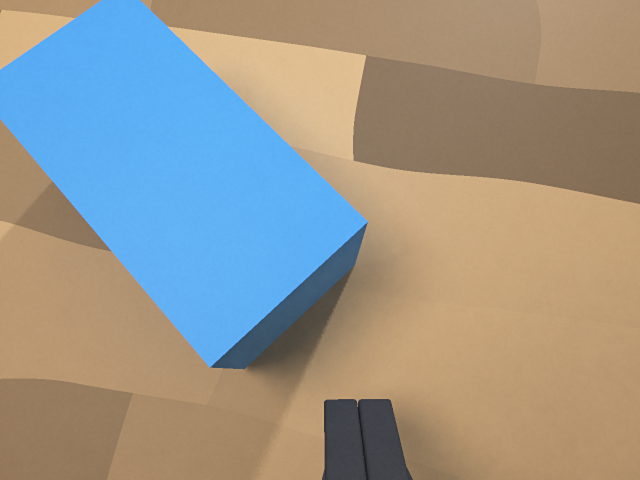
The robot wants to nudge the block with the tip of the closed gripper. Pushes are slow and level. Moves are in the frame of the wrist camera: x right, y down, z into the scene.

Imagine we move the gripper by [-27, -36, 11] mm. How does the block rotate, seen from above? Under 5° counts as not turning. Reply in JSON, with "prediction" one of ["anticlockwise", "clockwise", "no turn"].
{"prediction": "no turn"}
